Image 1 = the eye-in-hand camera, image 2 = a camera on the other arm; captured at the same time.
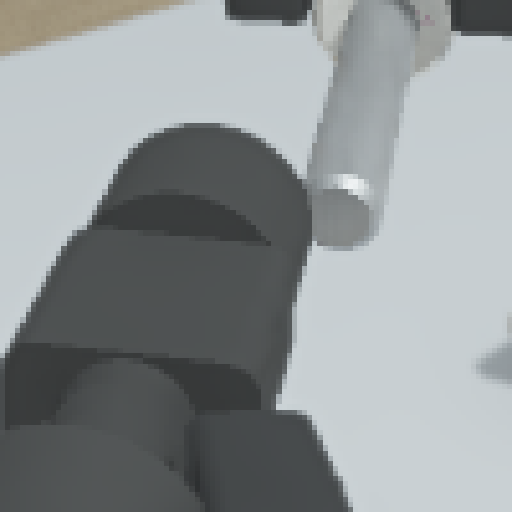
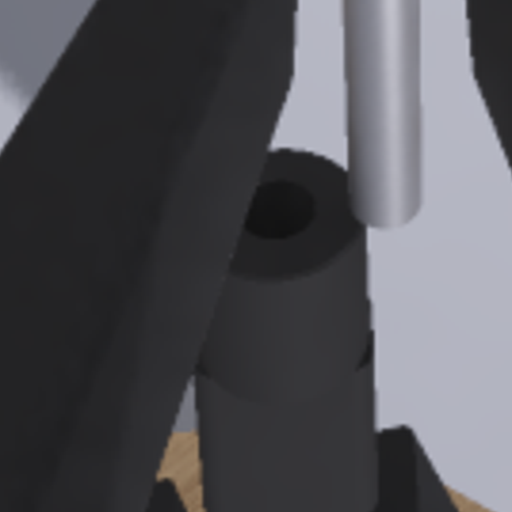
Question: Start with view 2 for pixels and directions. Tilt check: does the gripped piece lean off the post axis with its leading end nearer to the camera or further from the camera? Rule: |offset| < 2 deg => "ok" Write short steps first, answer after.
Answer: Leading end at (277, 209)
30 mm back along its center line: (291, 470)
If it were straight, that would be at (290, 448)
The difference has a component of 23.1 px nearer to the camera
At about 10.24 px/mm, that's 23.1 / 10.24 = 2.3 mm
Its rear end leans asin(2.3 / 30) = 4° that way, so its leading end points further from the camera
=> Further
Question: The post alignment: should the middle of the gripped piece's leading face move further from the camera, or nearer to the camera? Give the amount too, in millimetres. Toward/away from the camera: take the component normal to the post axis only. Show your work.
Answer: View 2: leading end at (277, 209), post at (385, 205)
View 1: leading end at (209, 218), post at (338, 217)
Let g be the gap along the axis, d the offset away from view 2's camera, and s the offset to the right in view 2
s ≈ -9.3 mm
In view 2 it looks 0.1 mm out along the axis: 0.68 g - 0.73 d - 0.03 s = 0.1
In view 1 it looks 2.3 mm out along the axis: 0.47 g + 0.87 d - 0.12 s = 2.3
Solving: g = 0.8 mm, d = 1.0 mm
=> Nearer, 1.0 mm
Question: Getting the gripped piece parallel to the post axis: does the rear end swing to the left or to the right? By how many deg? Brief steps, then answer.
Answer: Leading end at (277, 209)
30 mm back along its center line: (291, 470)
If it were straight, that would be at (290, 448)
The difference has a component of 0.0 px to the left
At about 10.86 px/mm, that's 0.0 / 10.86 = 0.0 mm
Its rear end leans asin(0.0 / 30) = 0° that way
=> 0 deg
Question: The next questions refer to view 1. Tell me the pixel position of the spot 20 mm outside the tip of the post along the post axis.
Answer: (304, 362)
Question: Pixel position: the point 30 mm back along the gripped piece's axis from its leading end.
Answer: (129, 417)
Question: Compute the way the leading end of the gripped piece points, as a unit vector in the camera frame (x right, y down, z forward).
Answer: [0.20, -0.30, 0.93]
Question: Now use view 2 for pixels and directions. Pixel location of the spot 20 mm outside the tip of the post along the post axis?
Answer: (389, 370)
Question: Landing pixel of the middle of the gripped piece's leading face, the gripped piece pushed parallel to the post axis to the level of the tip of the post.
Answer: (276, 203)
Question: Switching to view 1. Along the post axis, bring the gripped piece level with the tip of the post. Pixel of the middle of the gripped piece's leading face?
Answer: (210, 214)
